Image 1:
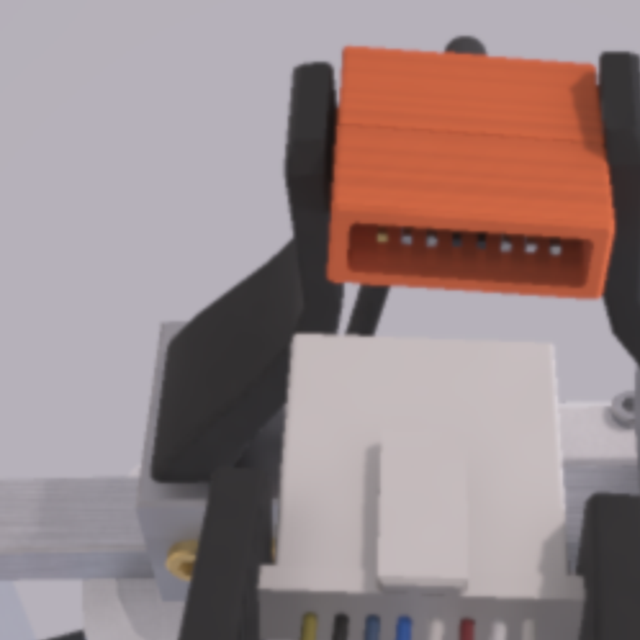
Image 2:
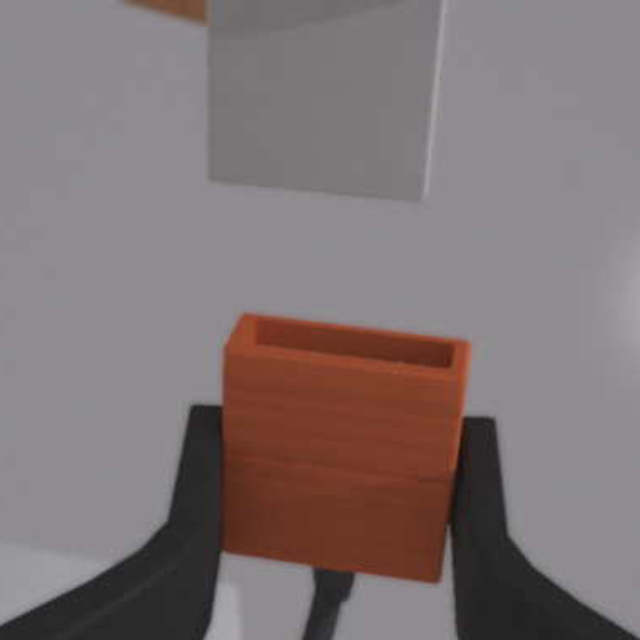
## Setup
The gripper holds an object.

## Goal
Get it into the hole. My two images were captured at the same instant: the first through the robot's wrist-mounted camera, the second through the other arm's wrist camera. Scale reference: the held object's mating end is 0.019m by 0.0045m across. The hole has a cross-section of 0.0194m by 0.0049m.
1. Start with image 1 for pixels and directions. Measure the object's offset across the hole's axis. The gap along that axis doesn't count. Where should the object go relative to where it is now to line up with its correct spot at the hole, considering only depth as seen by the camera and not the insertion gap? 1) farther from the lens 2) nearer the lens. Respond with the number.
1

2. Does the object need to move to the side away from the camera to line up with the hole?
Yes

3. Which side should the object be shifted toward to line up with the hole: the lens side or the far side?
the far side

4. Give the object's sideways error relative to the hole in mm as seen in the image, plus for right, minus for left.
-4 mm

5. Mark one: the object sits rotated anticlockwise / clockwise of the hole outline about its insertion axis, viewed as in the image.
anticlockwise

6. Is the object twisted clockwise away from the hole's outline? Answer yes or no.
No
